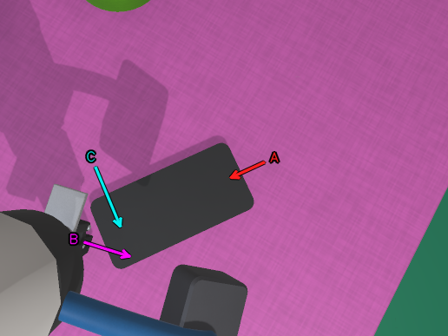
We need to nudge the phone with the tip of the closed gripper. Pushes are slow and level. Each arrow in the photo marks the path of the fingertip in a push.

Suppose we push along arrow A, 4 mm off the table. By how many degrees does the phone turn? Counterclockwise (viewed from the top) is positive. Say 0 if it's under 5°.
0
